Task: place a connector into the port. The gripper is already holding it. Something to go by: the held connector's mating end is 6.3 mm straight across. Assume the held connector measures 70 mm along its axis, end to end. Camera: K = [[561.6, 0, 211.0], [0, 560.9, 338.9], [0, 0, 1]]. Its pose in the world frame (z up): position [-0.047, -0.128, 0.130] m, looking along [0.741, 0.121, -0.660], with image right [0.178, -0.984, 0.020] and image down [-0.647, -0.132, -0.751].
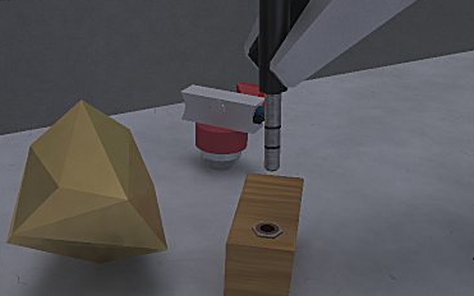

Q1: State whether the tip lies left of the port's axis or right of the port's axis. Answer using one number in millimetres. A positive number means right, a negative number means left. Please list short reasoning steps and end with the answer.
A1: Tip at [271, 169], port at [267, 228]
Gap along the axis ≈ 27.9 mm
Pushed straight in, it lands at [266, 230]
Its miss has a component of 1.1 px left
Scale that way ≈ 2.28 px/mm
Offset = 1.1 / 2.28 = 0.5 mm
=> -0.5

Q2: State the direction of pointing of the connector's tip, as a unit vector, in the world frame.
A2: [-0.12, -0.09, -0.99]

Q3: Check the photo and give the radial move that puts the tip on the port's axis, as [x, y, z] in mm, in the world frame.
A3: [1.5, -0.4, 0.0]

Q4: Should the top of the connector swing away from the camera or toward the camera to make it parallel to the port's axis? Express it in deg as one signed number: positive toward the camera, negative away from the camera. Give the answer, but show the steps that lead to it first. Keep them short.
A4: If it were straight, the connector would be seen about 66° from end-on
It's seen about 73° from end-on
Its top leans 73 - 66 = 7° away from the camera, so its tip points toward the camera
=> 7

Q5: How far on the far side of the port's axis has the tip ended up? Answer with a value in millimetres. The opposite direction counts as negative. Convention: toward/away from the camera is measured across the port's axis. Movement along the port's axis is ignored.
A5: -1.5

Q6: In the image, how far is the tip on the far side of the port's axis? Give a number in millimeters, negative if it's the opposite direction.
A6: -1.5

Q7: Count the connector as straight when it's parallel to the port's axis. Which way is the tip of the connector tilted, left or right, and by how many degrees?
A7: Right, 4 degrees
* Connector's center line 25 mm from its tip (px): [272, 104]
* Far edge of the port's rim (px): [267, 224]
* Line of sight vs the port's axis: 60 degrees
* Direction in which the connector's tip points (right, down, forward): [0.04, 0.83, 0.56]
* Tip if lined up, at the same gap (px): [273, 168]
